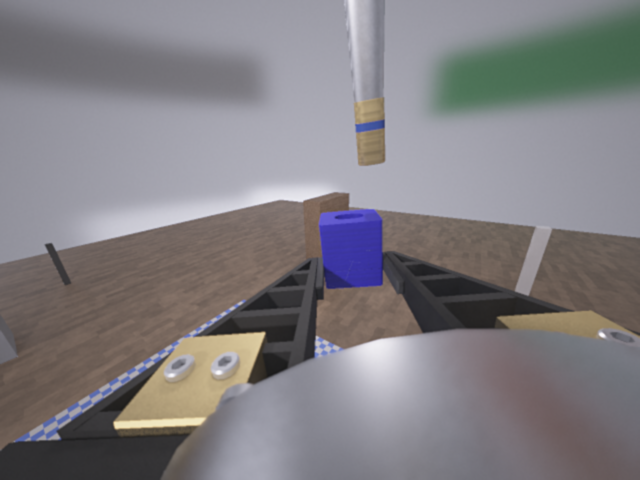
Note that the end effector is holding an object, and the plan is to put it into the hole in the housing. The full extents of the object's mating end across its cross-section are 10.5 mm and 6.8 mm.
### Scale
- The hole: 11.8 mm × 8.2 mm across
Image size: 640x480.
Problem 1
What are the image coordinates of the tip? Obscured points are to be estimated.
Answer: x=371, y=163
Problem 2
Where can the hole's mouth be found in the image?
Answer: x=348, y=216
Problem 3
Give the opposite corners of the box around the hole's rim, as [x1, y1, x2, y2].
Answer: [334, 213, 363, 219]
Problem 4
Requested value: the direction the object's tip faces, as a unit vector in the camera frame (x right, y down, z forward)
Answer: [0.16, 0.87, 0.47]
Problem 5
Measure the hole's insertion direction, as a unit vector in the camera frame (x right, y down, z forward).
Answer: [0.10, 0.94, 0.34]
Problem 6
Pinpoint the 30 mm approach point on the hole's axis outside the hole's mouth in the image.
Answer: x=343, y=135
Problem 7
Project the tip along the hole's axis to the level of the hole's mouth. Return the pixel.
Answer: x=372, y=211
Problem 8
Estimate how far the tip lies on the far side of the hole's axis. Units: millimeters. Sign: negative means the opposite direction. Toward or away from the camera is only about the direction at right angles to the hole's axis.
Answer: 6
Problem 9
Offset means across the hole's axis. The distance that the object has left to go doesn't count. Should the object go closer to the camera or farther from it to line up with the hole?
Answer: Closer
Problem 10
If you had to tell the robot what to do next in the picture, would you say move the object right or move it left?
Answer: I'd say move it left.
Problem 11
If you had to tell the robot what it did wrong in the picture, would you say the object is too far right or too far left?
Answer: I'd say it's too far right.
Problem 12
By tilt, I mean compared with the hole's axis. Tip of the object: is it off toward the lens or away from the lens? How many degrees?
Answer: Away from the lens, 9°
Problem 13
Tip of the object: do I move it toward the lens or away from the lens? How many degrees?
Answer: Toward the lens, 9°
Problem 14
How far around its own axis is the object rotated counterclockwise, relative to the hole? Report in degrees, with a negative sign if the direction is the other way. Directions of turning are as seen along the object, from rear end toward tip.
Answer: 0
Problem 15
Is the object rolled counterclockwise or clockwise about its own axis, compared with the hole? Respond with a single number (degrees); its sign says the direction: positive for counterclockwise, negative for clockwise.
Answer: 0
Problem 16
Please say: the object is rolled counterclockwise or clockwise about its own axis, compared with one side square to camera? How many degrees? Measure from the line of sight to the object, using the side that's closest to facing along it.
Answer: Counterclockwise, 9°
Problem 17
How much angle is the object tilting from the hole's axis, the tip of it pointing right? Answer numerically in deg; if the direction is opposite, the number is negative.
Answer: 2
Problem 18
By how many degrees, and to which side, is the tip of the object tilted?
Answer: 2° to the right
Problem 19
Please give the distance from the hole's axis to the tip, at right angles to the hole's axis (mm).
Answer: 11 mm
